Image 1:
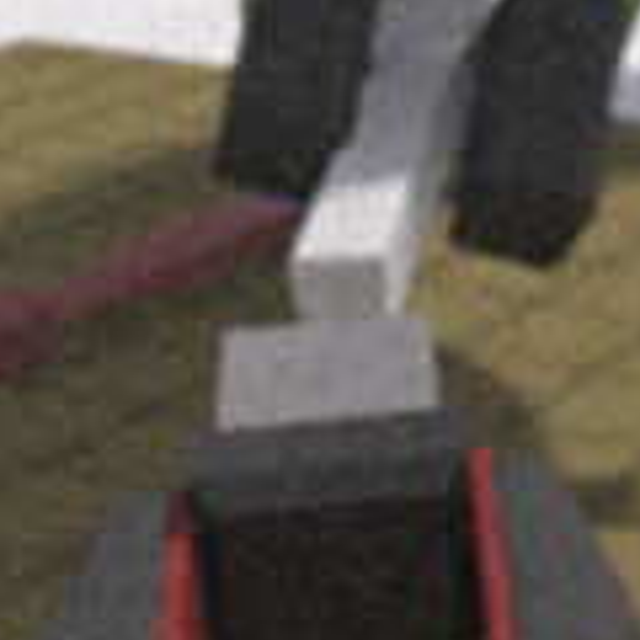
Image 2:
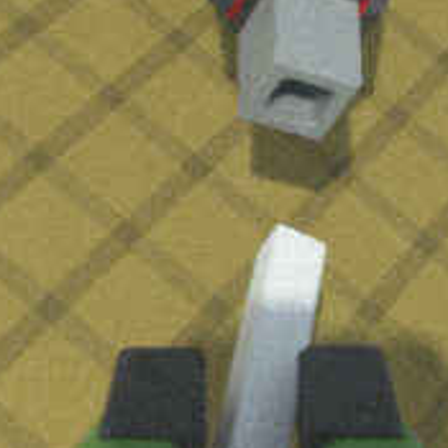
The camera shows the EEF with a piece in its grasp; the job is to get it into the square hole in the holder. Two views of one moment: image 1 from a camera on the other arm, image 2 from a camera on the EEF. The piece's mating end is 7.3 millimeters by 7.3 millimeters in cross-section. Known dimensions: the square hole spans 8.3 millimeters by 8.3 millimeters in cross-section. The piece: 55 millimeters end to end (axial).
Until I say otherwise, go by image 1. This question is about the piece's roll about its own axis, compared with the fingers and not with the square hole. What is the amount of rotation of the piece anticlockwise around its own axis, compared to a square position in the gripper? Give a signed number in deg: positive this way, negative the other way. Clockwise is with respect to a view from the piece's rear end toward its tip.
-25
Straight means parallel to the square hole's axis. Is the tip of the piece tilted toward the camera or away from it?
away
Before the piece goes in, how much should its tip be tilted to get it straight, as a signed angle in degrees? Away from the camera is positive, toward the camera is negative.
-6°
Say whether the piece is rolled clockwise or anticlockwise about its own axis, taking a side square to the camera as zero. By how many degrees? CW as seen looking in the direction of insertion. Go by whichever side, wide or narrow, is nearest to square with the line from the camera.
26° clockwise
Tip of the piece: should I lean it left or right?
Right.
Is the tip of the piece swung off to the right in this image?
No.
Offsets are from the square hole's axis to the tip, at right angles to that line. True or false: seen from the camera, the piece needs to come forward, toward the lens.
True
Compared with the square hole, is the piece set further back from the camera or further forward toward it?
Further back
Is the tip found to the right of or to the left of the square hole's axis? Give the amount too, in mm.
0.4 mm right
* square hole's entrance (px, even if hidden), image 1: [336, 411]
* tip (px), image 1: [340, 300]
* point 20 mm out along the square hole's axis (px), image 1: [334, 297]
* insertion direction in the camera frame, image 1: [0.00, 0.47, -0.88]
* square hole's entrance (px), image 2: [298, 103]
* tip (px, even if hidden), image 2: [291, 248]
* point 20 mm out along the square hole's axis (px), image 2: [299, 217]
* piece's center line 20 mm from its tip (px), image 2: [268, 364]
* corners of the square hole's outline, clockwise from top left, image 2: [283, 76], [337, 92], [312, 128], [259, 112]
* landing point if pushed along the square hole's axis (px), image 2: [291, 110]
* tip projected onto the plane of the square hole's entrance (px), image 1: [344, 436]
